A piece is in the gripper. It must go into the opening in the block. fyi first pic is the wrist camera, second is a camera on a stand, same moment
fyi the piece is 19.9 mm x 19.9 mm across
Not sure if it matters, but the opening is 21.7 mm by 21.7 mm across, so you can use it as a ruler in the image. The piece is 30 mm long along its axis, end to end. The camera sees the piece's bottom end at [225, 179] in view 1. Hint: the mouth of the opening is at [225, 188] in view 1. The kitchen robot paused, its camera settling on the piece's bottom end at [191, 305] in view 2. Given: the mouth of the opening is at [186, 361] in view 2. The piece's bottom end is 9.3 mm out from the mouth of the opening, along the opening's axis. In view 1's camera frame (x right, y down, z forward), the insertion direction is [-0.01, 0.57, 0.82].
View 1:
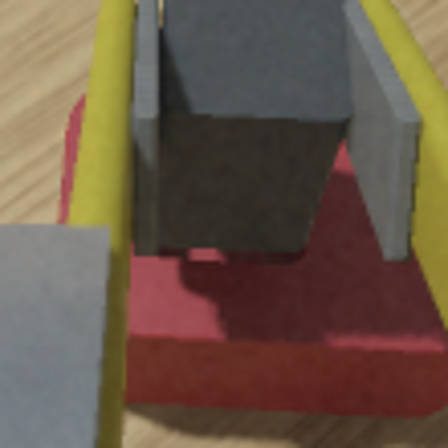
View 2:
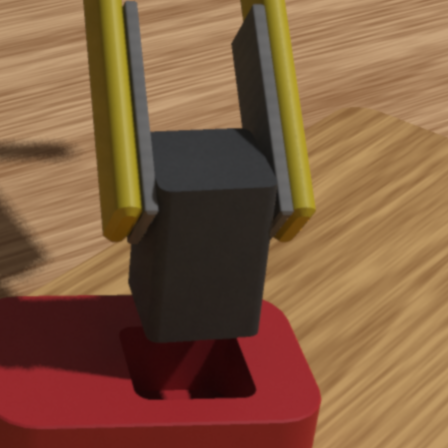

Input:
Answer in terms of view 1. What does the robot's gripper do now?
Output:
Shift the piece 3.8 mm away from the camera. Then push it straight in.
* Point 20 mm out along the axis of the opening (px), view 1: [238, 110]
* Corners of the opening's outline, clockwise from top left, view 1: [148, 116], [303, 124], [308, 266], [142, 257]
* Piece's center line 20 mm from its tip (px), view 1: [244, 92]
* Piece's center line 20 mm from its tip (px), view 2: [201, 210]
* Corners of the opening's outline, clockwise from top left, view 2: [116, 326], [231, 325], [260, 397], [136, 400]
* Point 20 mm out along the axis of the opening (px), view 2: [199, 266]
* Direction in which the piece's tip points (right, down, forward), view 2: [-0.04, 0.87, 0.49]
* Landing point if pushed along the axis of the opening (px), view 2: [186, 348]
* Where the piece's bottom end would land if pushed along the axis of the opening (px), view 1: [219, 213]
